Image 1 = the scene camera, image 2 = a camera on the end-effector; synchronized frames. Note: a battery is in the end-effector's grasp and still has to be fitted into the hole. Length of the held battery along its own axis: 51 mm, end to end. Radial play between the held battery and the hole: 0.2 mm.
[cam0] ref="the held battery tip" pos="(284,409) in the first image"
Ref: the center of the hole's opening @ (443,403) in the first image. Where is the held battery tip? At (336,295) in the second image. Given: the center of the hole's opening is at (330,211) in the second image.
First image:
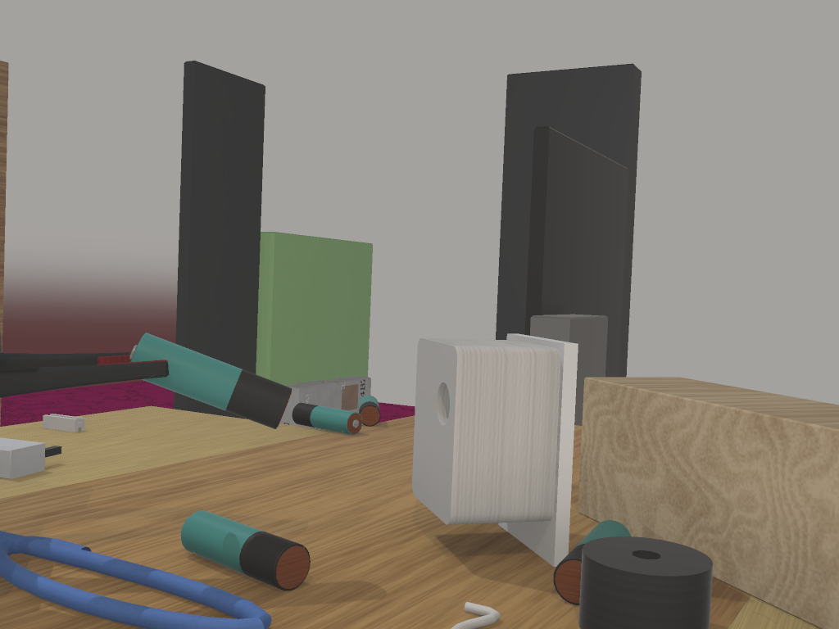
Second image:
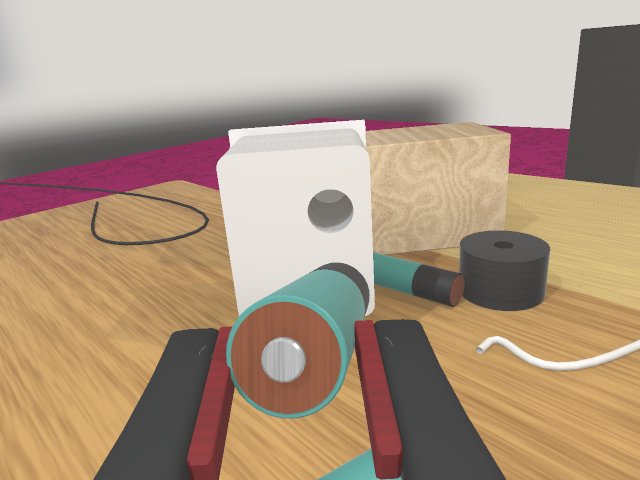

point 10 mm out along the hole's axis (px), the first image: (415,403)
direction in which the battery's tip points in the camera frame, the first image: [0.92, 0.37, 0.15]
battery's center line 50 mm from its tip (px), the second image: (284,358)
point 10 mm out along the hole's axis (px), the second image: (331,221)
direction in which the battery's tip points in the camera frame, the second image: [0.15, -0.03, 0.99]
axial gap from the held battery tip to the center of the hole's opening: 54.2 mm
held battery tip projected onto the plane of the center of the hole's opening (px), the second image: (331,216)
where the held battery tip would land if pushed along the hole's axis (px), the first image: (442,408)

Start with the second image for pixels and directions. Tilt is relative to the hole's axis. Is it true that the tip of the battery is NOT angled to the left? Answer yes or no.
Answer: yes

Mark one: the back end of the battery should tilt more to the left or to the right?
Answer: right

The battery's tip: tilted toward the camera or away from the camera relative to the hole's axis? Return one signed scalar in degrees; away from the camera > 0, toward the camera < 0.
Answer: +20

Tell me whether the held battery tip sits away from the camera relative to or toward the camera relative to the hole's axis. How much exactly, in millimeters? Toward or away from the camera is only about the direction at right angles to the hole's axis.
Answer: away, 1.7 mm

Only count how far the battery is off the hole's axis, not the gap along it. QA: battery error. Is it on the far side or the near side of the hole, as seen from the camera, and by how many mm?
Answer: Far side, 1.7 mm

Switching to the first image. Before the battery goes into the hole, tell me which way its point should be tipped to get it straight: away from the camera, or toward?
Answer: Away

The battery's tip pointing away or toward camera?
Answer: toward
